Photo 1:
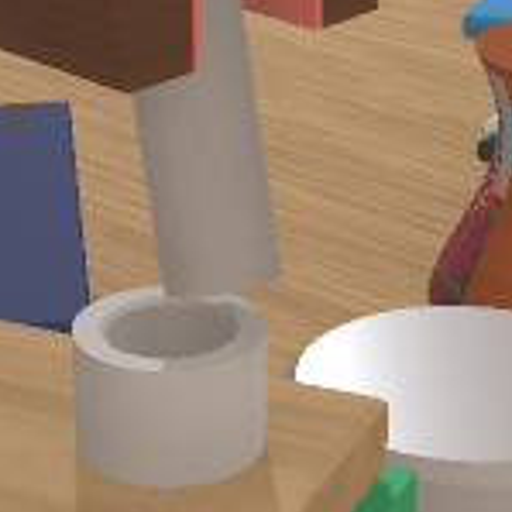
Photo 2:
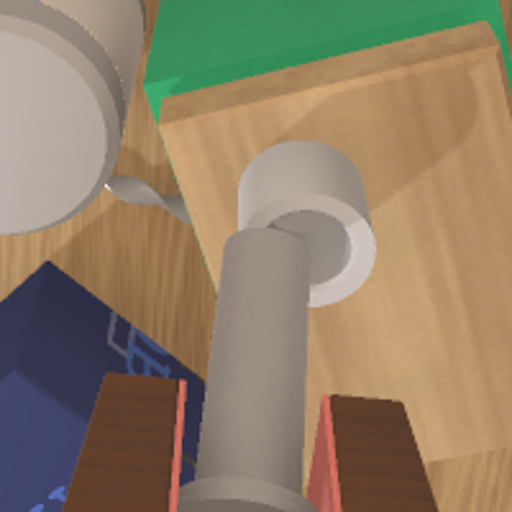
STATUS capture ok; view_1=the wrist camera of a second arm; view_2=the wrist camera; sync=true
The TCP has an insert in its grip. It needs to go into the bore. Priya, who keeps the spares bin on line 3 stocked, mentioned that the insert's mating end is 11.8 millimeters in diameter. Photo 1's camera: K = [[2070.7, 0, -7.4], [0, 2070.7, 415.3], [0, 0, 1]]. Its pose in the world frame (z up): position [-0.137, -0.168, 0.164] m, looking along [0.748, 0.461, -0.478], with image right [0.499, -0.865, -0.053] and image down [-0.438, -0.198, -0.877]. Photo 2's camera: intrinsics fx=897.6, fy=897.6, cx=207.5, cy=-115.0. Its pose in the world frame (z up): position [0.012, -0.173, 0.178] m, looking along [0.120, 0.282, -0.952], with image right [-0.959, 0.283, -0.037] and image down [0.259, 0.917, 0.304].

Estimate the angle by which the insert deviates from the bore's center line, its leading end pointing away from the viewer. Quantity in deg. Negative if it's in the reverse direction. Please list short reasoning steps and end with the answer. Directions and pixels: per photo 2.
If it were straight, the insert would be seen about 40° from end-on
It's seen about 56° from end-on
Its tail end leans 56 - 40 = 16° away from the viewer, so its leading end points toward the viewer
=> -16

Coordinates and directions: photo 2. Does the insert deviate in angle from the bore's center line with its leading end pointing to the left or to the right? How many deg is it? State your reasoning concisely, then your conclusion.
Leading end at [266, 254]
30 mm back along its center line: [246, 504]
If it were straight, that would be at [274, 457]
The difference has a component of 32.2 px to the left
At about 9.51 px/mm, that's 32.2 / 9.51 = 3.4 mm
Its tail end leans asin(3.4 / 30) = 7° that way, so its leading end points to the right
=> 7 deg right

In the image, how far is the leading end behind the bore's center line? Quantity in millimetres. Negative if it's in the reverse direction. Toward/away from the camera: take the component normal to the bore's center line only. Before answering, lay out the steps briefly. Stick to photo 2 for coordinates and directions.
Photo 2: leading end at [266, 254], bore at [306, 251]
Photo 1: leading end at [223, 283], bore at [168, 326]
Let g be the gap along the axis, d the offset away from photo 2's camera, and s the offset to the right in photo 2
s ≈ -5.5 mm
In photo 2 it looks 0.0 mm out along the axis: 0.64 g + 0.77 d + 0.02 s = 0.0
In photo 1 it looks 4.2 mm out along the axis: 0.9 g + 0.27 d - 0.35 s = 4.2
Solving: g = 3.3 mm, d = -2.6 mm
=> -2.6

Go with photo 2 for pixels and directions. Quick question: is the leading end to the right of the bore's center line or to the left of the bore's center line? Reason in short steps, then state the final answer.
Leading end at [266, 254], bore at [306, 251]
Gap along the axis ≈ 3.3 mm
Pushed straight in, it lands at [266, 237]
Its miss has a component of 39.5 px to the left
Scale that way ≈ 7.23 px/mm
Offset = 39.5 / 7.23 = 5.5 mm
=> left
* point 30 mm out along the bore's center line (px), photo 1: [164, 31]
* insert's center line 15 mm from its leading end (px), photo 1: [199, 132]
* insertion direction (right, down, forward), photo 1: [0.05, 0.88, 0.48]
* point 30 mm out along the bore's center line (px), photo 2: [325, 445]
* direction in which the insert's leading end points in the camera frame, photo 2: [0.13, -0.56, 0.82]
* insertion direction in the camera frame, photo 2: [0.04, -0.30, 0.95]
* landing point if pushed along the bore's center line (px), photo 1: [223, 313]

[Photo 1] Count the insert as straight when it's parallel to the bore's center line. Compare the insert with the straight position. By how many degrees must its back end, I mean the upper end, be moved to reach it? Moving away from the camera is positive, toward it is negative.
-15°

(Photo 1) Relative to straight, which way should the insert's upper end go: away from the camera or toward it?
Its upper end should go toward the camera.
